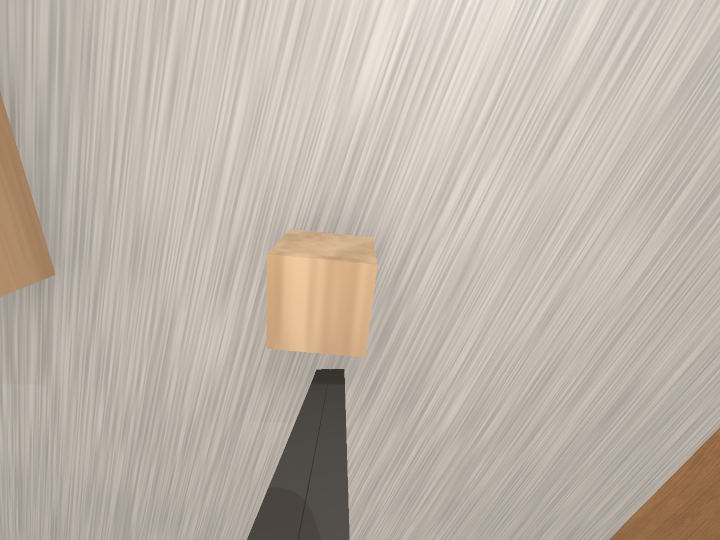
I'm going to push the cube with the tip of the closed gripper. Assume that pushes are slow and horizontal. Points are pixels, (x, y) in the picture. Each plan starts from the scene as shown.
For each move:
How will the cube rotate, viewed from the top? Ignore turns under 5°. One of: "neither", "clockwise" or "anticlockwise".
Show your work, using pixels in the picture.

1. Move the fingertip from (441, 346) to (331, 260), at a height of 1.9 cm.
Center of mass: (324, 288)
Looking along the push, its line passes 1.0 cm right of the center of mass.
Pushing on the right turns it counterclockwise.
Answer: anticlockwise

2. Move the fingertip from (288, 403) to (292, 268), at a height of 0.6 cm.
Center of mass: (324, 288)
Looking along the push, its line passes 1.0 cm left of the center of mass.
Pushing on the left turns it clockwise.
Answer: clockwise
